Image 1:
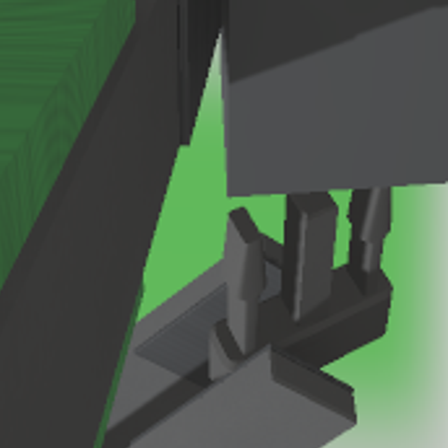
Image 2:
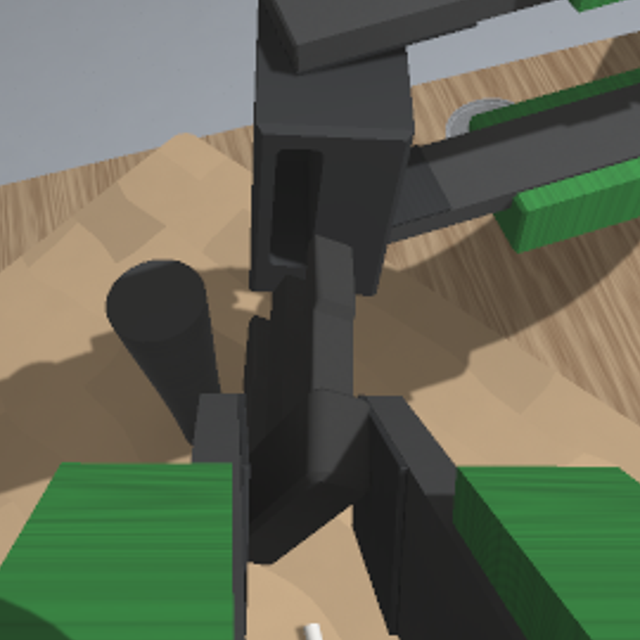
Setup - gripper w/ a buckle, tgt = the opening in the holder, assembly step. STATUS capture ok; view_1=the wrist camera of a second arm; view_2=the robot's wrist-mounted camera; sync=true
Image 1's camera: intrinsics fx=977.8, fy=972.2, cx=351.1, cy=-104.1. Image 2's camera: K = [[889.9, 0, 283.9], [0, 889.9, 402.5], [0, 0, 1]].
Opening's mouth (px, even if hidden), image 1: [356, 93]
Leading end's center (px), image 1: [312, 196]
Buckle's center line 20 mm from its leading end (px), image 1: [306, 272]
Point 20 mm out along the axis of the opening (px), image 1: [346, 184]
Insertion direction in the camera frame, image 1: [0.07, -0.85, -0.53]
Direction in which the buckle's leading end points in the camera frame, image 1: [0.07, -0.83, -0.55]
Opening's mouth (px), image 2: [294, 212]
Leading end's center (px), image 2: [297, 287]
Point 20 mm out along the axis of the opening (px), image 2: [295, 296]
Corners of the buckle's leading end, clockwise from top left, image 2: [315, 234], [353, 247], [282, 333], [247, 323]
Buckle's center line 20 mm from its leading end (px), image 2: [294, 386]
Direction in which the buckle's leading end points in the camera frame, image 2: [0.03, -0.86, 0.51]
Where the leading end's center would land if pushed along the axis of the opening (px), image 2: [296, 191]
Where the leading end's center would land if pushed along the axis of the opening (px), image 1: [320, 95]
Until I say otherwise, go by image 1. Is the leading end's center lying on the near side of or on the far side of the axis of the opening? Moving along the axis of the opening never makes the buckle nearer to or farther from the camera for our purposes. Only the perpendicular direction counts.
Near side
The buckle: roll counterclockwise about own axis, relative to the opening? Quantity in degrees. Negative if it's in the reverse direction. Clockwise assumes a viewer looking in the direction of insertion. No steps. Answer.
-22
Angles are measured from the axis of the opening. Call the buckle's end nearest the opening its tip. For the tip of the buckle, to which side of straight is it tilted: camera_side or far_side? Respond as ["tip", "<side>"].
["tip", "camera_side"]
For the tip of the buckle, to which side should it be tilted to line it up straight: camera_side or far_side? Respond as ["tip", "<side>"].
["tip", "far_side"]
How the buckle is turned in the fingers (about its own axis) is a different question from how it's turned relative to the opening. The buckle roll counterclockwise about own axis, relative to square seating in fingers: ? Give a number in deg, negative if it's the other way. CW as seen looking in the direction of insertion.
-22
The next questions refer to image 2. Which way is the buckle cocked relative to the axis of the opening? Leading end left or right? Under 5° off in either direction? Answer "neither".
neither
